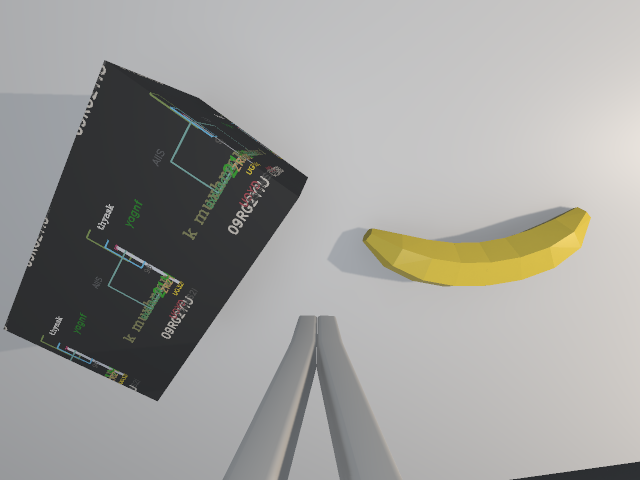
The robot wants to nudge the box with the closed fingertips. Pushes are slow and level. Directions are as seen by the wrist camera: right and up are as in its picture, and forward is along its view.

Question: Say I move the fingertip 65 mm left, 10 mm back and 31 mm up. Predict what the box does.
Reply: It slides along with almost no turn.

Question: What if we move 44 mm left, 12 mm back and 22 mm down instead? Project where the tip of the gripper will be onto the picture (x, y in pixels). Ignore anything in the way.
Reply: [212, 392]
